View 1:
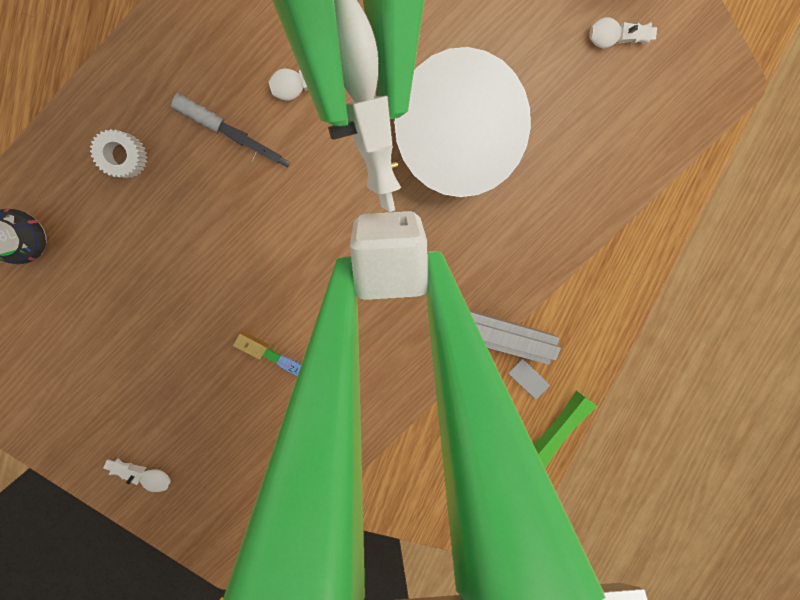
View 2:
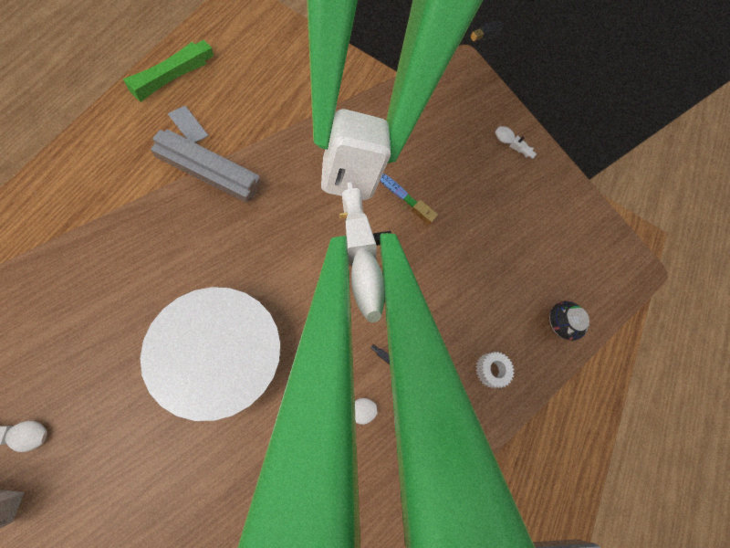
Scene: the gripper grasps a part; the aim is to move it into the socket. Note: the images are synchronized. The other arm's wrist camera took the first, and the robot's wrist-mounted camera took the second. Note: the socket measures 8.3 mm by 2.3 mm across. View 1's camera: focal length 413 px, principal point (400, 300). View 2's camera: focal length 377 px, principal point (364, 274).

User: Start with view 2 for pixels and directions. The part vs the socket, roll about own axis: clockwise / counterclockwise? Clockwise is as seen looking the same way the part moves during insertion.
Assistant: Counterclockwise

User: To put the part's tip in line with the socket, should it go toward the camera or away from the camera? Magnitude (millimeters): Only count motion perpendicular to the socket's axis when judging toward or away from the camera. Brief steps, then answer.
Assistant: View 2: tip at (350, 189), socket at (340, 177)
View 1: tip at (387, 208), socket at (403, 220)
Let g be the gap along the axis, d the offset away from view 2's camera, and s the offset to the right in view 2
s ≈ 3.7 mm
In view 2 it looks 4.0 mm out along the axis: 0.69 g + 0.73 d - 0.01 s = 4.0
In view 1 it looks 3.7 mm out along the axis: 0.95 g + 0.3 d - 0.08 s = 3.7
Solving: g = 3.5 mm, d = 2.2 mm
Answer: Toward, 2.2 mm

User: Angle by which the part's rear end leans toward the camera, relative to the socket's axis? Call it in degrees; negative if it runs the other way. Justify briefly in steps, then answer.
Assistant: Tip at (350, 189)
30 mm back along its center line: (363, 261)
If it were straight, that would be at (349, 260)
The difference has a component of 1.5 px away from the camera
At about 1.82 px/mm, that's 1.5 / 1.82 = 0.8 mm
Its rear end leans asin(0.8 / 30) = 2° that way, so its tip points toward the camera
Answer: -2

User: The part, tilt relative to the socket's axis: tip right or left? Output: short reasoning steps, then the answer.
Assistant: Tip at (350, 189)
30 mm back along its center line: (363, 261)
If it were straight, that would be at (349, 260)
The difference has a component of 14.5 px right
At about 3.21 px/mm, that's 14.5 / 3.21 = 4.5 mm
Its rear end leans asin(4.5 / 30) = 9° that way, so its tip points left
Answer: Left
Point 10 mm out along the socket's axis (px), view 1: (401, 185)
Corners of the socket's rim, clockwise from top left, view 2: (339, 167), (346, 169), (340, 186), (334, 185)
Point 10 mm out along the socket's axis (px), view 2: (339, 198)
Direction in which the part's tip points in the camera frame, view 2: [-0.16, -0.85, 0.50]
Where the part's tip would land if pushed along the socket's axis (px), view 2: (350, 182)
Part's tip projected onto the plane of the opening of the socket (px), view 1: (388, 220)

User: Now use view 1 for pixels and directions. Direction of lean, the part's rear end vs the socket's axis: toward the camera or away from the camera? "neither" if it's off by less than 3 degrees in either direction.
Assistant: neither
